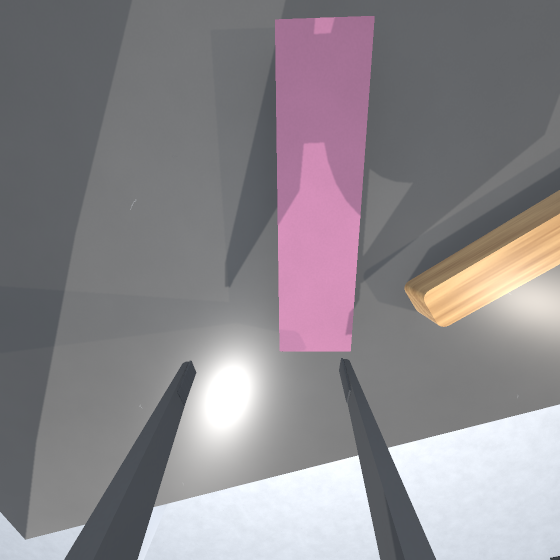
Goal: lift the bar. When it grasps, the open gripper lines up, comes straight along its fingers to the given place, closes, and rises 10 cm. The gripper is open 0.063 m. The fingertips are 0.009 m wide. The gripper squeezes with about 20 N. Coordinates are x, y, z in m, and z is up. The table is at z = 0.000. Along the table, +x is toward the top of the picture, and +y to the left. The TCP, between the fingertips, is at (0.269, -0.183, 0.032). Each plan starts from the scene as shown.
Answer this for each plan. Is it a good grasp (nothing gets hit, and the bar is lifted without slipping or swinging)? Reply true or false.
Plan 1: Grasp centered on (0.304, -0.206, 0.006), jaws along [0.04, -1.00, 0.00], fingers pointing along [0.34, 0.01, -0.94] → true
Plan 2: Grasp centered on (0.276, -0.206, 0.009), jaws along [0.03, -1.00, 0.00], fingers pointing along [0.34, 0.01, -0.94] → true
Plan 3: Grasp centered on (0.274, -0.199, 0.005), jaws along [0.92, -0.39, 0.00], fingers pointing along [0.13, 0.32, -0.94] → false
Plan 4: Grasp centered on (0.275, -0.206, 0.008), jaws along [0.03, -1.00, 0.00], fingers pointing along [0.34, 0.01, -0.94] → true
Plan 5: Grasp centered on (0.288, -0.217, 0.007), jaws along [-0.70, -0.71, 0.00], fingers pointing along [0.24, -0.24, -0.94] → false
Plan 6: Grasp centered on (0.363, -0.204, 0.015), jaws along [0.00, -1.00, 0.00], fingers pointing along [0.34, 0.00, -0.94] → true
